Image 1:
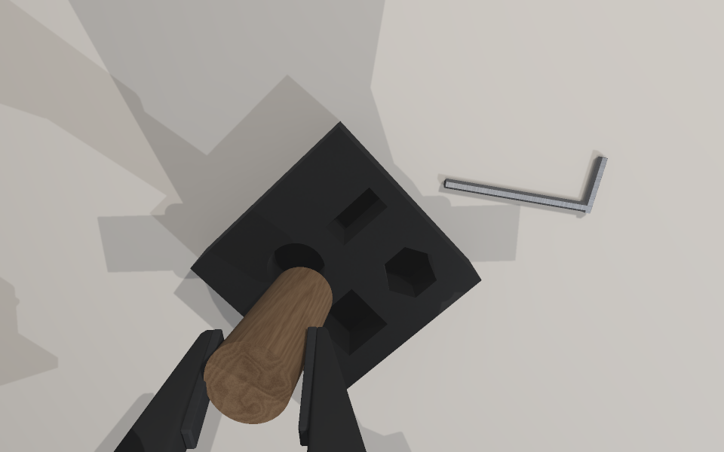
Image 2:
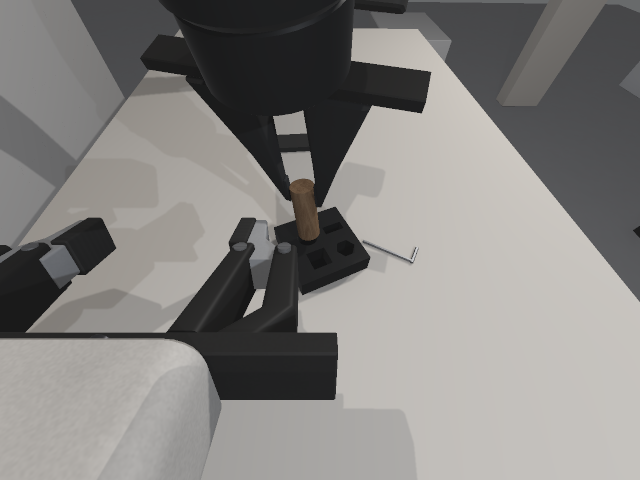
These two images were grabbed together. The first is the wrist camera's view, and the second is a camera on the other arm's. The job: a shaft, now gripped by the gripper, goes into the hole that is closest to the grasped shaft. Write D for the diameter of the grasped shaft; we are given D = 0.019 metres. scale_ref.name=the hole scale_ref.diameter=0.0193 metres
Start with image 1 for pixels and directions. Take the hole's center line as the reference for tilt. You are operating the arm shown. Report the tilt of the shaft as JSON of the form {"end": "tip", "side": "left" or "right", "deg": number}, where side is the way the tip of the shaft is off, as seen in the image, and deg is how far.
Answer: {"end": "tip", "side": "right", "deg": 8}
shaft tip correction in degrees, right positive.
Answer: -8
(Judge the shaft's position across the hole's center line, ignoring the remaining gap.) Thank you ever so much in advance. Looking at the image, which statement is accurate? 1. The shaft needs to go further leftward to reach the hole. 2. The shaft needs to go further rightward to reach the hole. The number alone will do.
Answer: 1
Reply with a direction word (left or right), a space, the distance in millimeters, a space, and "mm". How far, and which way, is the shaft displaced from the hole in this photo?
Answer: right 3.7 mm
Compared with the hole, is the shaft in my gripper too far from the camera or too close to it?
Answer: It's too far from the camera.
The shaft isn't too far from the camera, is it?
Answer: Yes, it is.
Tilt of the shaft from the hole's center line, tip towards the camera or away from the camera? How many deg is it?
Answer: away, 2°
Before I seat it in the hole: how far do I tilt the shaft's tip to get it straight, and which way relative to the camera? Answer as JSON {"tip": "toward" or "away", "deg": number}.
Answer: {"tip": "toward", "deg": 2}
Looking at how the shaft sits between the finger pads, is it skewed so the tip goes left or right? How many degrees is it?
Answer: right, 7°
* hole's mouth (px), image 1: (296, 270)
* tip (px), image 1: (301, 296)
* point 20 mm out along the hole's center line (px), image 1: (288, 297)
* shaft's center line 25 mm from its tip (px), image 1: (280, 331)
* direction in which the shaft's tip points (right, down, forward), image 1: [0.13, -0.21, 0.97]
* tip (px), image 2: (309, 232)
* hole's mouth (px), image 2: (307, 237)
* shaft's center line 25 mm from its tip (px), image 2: (305, 211)
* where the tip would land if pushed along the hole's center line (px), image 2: (309, 240)
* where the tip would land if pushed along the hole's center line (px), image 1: (305, 280)
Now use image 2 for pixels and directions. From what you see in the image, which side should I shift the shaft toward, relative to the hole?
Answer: The left
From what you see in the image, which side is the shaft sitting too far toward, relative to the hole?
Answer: The right
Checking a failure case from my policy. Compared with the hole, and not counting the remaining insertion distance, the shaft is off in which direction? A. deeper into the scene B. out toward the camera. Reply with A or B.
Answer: B
